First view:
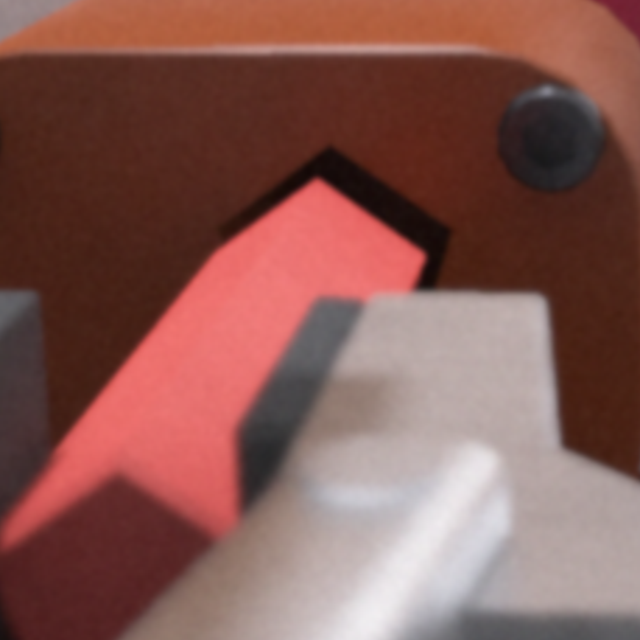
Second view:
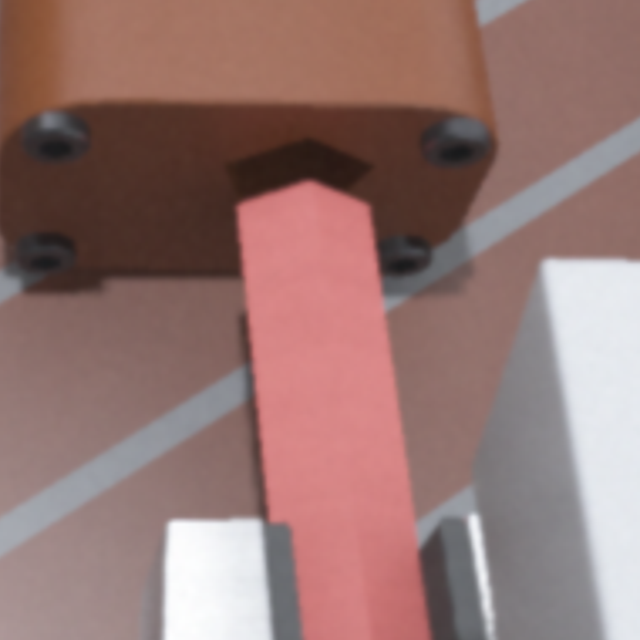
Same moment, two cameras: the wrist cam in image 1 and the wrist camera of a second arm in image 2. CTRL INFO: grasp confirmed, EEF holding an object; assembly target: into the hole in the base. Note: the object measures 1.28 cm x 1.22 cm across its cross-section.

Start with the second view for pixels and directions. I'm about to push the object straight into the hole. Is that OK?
Yes. It's lined up and straight, so slide it straight in.
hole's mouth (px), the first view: (336, 266)
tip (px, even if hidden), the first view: (323, 284)
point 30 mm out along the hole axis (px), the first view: (215, 440)
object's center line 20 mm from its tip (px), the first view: (254, 397)
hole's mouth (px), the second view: (295, 177)
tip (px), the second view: (298, 211)
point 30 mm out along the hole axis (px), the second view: (323, 467)
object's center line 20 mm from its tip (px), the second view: (322, 402)
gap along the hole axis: 0.4 cm
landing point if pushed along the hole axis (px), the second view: (295, 177)
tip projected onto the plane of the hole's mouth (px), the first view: (335, 266)
